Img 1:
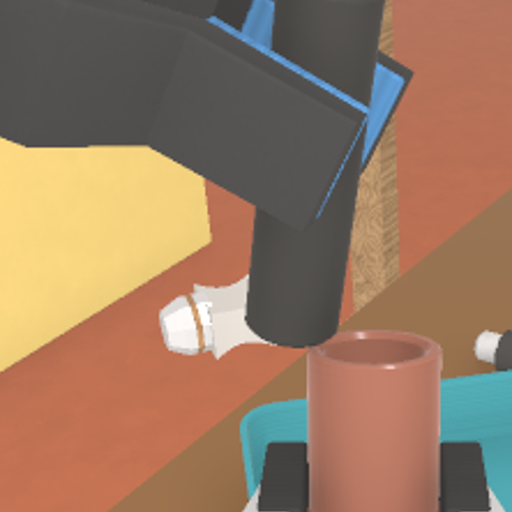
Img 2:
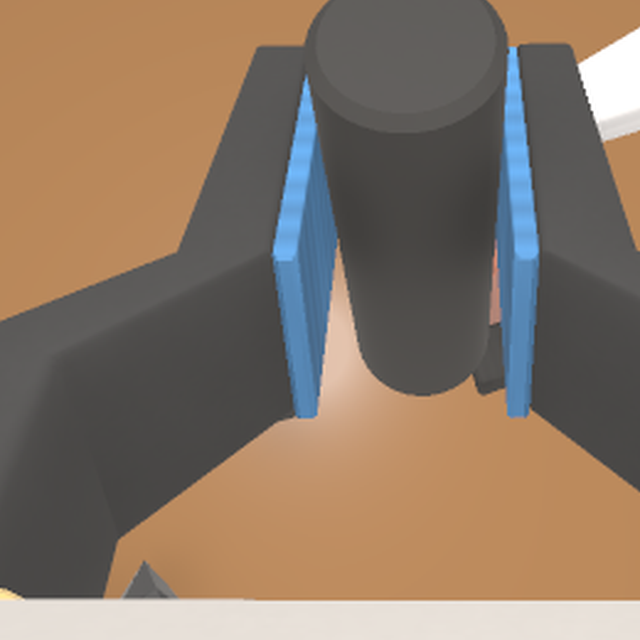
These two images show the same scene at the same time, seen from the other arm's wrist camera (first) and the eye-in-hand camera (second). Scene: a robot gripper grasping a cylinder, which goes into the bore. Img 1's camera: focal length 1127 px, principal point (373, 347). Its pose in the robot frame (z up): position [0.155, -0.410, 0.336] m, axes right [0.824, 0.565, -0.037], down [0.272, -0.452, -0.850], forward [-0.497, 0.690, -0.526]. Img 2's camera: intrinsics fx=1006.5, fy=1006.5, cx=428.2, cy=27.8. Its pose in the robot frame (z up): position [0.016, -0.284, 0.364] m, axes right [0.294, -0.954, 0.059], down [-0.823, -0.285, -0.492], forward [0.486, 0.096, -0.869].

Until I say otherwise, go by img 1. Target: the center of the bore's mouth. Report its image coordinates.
(373, 346)
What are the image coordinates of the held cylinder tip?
(291, 326)
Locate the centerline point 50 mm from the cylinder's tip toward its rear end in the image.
(325, 41)
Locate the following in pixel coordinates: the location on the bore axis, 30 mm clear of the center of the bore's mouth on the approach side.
(373, 169)
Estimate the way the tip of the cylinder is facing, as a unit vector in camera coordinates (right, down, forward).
[-0.14, 0.85, 0.50]
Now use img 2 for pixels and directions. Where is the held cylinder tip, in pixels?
(422, 333)
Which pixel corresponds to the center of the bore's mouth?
(430, 217)
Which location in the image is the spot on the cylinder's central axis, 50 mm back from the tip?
(409, 104)
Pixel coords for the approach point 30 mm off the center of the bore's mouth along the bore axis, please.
(372, 139)
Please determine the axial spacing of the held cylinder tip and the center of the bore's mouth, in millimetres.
2.1 mm
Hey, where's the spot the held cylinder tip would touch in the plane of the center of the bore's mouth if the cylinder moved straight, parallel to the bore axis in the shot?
(426, 336)
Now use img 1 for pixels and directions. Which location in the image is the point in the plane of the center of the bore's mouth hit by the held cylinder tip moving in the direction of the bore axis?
(291, 338)
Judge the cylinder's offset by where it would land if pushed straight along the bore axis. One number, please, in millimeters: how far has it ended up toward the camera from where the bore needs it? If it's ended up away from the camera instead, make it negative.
-5.7 mm
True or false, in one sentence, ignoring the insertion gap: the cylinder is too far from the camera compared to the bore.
True, it is too far from the camera.
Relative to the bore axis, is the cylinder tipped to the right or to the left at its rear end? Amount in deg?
Right, 7.5 deg
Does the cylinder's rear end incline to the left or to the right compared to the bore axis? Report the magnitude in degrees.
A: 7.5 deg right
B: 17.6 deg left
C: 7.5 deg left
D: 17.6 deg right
A
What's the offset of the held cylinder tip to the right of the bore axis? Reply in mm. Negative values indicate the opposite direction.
-14.2
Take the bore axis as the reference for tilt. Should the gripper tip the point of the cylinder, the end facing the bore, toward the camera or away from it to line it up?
Toward the camera
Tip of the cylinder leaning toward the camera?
No
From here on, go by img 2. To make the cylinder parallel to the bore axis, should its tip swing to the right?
Yes
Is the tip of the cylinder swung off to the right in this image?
No.
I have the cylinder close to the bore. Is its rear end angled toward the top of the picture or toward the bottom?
Top
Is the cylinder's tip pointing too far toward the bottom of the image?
Yes
